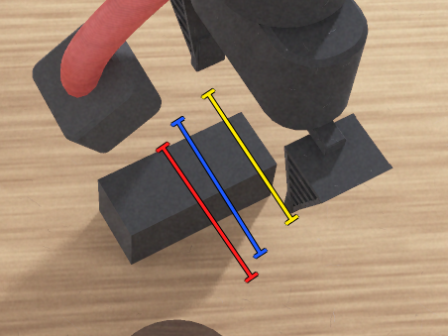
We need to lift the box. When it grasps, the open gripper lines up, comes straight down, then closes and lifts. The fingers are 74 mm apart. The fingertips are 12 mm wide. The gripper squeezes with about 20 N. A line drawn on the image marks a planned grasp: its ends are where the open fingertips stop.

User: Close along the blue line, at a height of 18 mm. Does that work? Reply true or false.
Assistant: true
